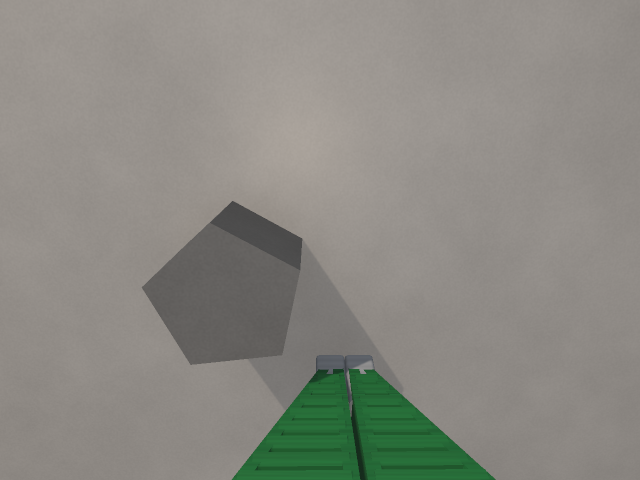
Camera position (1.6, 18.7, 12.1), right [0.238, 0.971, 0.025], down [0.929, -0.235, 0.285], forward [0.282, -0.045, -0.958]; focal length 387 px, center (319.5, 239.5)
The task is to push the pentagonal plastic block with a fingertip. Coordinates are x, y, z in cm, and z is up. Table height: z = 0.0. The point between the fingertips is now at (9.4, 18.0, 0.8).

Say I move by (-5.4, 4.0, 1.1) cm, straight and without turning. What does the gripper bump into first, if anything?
Nothing

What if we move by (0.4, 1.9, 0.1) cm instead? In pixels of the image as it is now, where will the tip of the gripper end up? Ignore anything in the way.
(402, 361)
